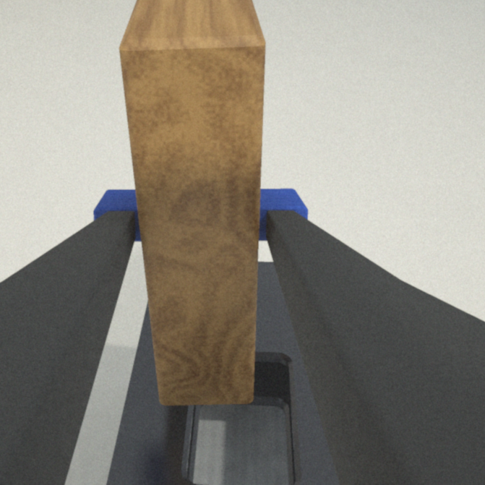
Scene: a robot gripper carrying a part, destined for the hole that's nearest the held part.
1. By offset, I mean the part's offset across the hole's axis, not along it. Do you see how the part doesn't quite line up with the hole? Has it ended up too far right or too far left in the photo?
It's ended up too far left.

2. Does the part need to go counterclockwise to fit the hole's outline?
No

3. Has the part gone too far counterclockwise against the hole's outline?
Yes

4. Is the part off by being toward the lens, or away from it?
Away from the lens, 12.1 mm.

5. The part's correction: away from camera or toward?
Toward the camera.

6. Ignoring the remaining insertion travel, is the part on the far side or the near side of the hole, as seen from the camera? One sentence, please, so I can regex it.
It is on the far side.
